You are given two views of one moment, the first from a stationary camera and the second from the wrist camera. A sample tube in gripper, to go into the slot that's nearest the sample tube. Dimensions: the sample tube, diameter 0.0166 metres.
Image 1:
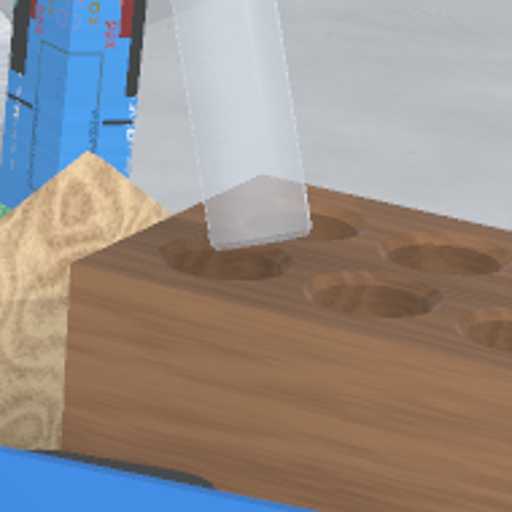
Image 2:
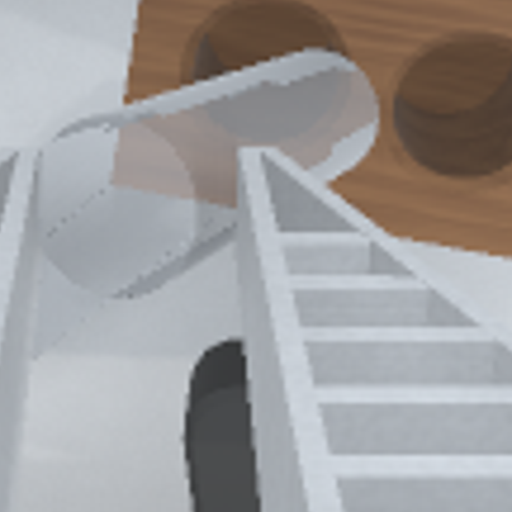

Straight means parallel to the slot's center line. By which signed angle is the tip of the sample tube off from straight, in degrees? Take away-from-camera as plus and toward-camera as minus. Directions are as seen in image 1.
-16°
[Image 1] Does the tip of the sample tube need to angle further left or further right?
Further left
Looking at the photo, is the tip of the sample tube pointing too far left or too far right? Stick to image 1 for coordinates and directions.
It's pointing too far right.
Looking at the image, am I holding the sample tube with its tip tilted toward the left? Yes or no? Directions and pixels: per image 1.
No
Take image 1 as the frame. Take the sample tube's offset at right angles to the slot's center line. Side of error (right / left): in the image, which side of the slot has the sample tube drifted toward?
Right
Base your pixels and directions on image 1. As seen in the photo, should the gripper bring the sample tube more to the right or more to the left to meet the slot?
It should bring it more to the left.
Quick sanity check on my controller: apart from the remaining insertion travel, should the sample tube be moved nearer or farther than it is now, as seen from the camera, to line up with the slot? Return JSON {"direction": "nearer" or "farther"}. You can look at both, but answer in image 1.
{"direction": "farther"}
